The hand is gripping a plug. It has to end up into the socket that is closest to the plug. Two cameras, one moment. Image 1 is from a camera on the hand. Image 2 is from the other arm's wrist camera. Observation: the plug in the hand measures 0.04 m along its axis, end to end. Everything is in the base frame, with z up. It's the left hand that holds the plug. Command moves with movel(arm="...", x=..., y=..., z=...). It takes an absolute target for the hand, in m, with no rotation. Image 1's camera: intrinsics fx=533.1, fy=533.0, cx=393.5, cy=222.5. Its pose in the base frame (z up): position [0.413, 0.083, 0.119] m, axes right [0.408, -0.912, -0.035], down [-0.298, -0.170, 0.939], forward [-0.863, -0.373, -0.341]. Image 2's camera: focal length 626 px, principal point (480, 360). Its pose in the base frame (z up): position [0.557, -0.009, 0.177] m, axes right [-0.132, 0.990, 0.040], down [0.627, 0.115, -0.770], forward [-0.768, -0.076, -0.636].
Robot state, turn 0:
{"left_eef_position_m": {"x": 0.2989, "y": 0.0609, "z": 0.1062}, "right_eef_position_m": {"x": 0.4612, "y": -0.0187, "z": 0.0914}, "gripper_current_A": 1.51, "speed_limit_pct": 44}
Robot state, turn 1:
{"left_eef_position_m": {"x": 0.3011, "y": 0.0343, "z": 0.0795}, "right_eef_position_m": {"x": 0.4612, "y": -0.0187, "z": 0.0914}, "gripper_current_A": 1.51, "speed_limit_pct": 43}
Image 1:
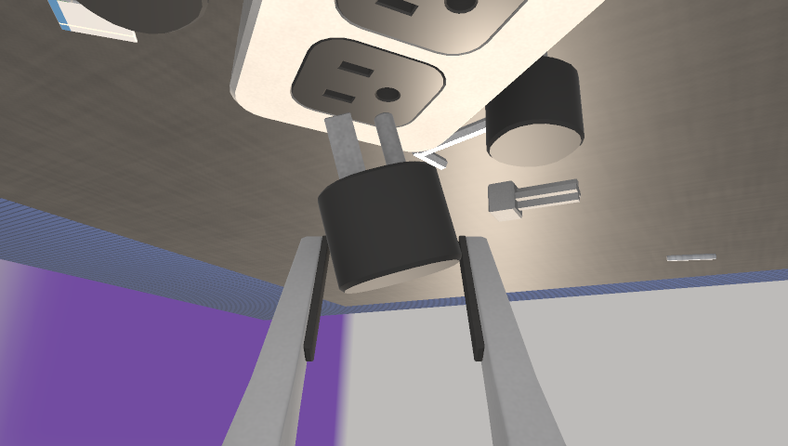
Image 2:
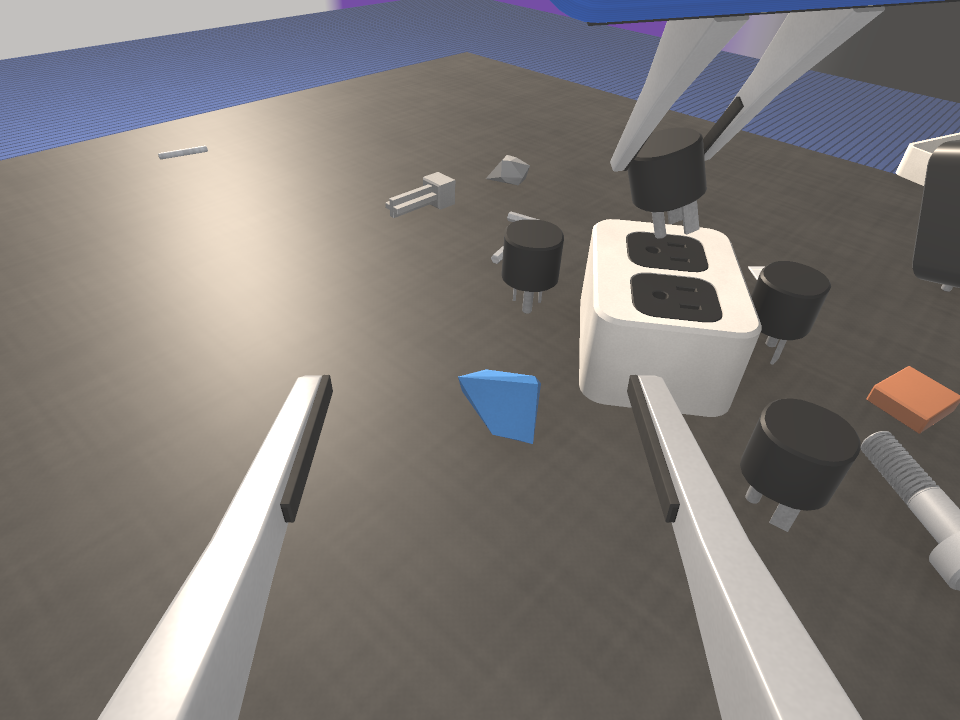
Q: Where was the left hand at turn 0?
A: {"x": 0.2989, "y": 0.0609, "z": 0.1062}
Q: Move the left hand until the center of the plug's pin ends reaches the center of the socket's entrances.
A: movel(arm="left", x=0.3020, y=0.0334, z=0.0704)
